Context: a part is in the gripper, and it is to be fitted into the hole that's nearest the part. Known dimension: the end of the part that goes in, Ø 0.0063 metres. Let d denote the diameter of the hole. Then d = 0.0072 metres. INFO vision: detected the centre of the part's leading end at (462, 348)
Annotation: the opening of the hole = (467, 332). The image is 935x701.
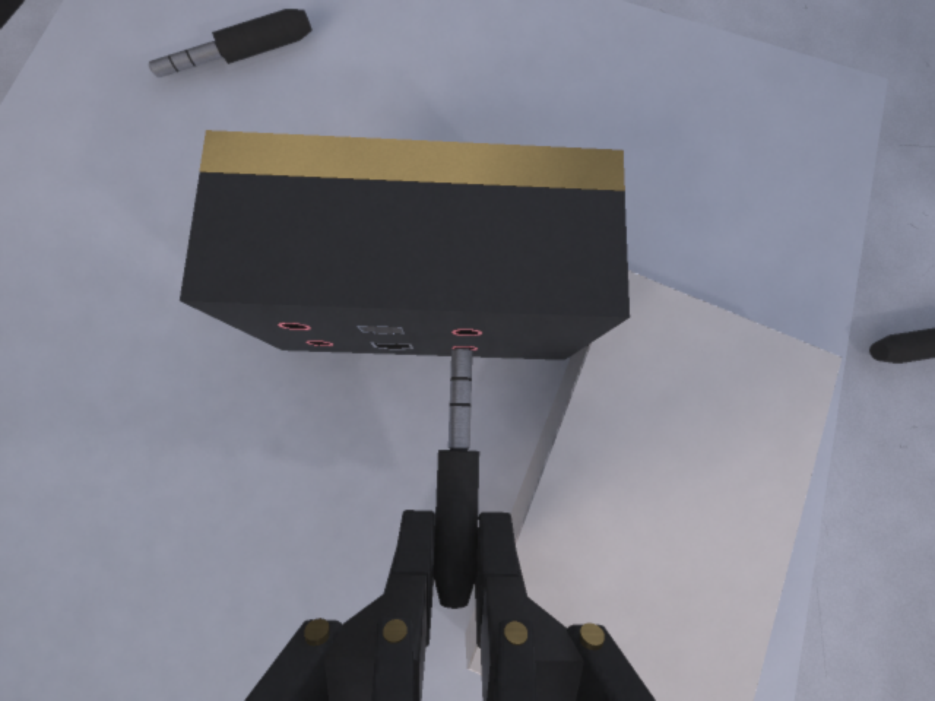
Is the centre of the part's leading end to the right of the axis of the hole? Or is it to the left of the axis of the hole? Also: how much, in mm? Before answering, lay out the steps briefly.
Tip at (462, 348), hole at (467, 332)
Gap along the axis ≈ 5.0 mm
Pushed straight in, it lands at (462, 332)
Its miss has a component of 4.5 px to the left
Scale that way ≈ 3.31 px/mm
Offset = 4.5 / 3.31 = 1.4 mm
Answer: 1.4 mm left

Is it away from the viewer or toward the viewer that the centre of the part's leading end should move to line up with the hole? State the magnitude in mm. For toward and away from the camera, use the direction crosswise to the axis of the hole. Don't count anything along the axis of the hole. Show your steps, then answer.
Tip at (462, 348), hole at (467, 332)
Gap along the axis ≈ 5.0 mm
Pushed straight in, it lands at (462, 332)
Its miss has a component of 0.4 px toward the viewer
Scale that way ≈ 0.75 px/mm
Offset = 0.4 / 0.75 = 0.5 mm
Answer: 0.5 mm away

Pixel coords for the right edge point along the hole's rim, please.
(478, 332)

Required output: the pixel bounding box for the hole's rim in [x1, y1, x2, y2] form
[455, 329, 478, 335]

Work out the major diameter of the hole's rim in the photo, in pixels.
23

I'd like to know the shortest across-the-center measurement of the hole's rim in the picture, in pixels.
5

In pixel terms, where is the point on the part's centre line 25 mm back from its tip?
(459, 433)

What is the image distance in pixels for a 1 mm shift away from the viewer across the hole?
0.7

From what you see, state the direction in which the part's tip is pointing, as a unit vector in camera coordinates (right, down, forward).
[0.03, -0.98, 0.19]
